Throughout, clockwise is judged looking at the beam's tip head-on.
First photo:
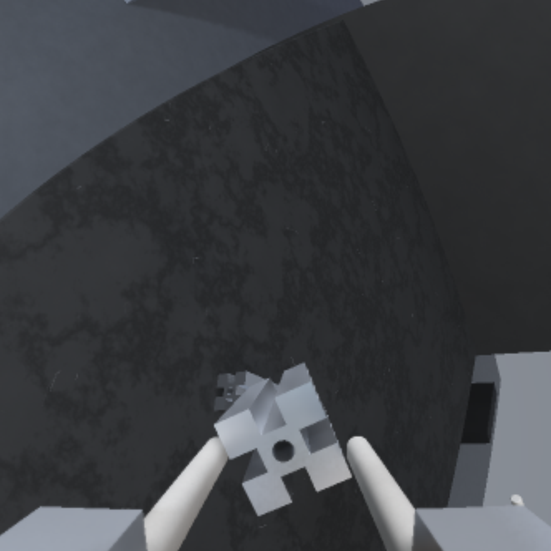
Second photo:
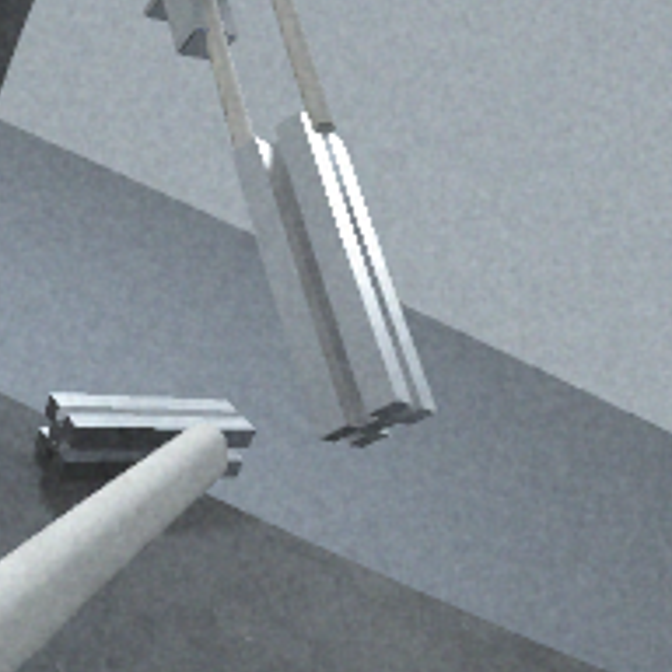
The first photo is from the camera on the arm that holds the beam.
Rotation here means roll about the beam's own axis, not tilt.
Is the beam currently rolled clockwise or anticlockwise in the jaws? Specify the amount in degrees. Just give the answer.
23 degrees clockwise
